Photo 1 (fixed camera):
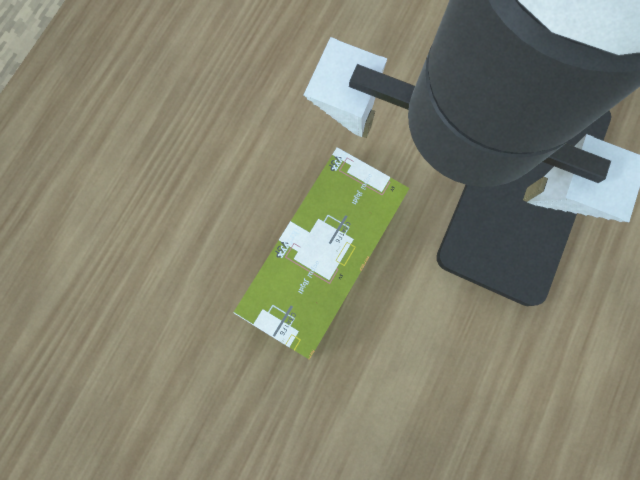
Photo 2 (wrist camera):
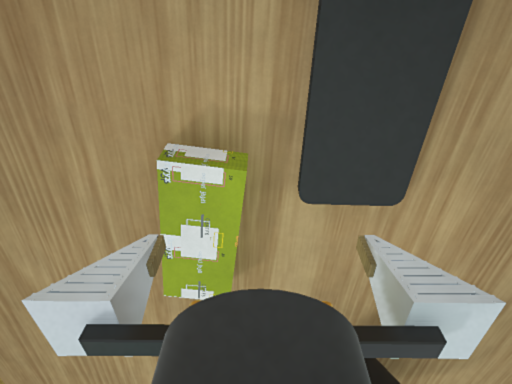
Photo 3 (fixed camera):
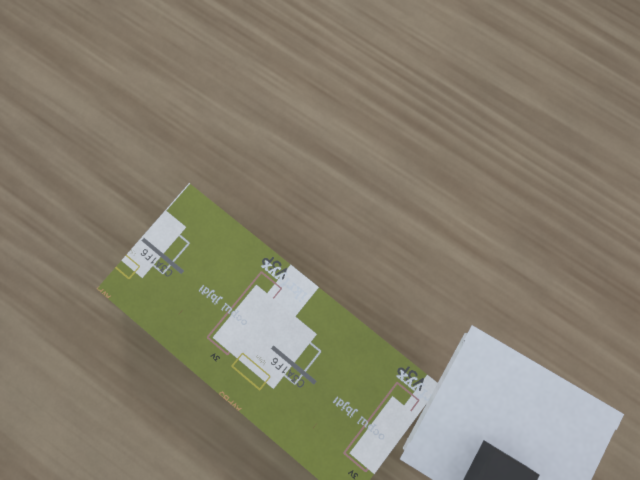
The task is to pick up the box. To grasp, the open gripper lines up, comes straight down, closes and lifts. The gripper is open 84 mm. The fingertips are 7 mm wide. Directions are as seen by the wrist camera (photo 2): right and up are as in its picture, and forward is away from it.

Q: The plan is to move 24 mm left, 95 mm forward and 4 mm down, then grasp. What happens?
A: A finger hits the box on the way in.

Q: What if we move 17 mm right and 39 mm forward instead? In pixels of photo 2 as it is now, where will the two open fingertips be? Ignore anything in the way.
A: (216, 229) and (364, 229)

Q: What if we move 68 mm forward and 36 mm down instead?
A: (196, 278) and (322, 279)

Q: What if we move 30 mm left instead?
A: (96, 240) and (287, 241)

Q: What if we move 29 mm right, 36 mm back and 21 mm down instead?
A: (223, 326) and (488, 327)

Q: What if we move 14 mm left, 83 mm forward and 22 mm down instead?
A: (180, 253) and (298, 253)

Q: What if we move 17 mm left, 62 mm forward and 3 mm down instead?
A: (168, 230) and (298, 230)
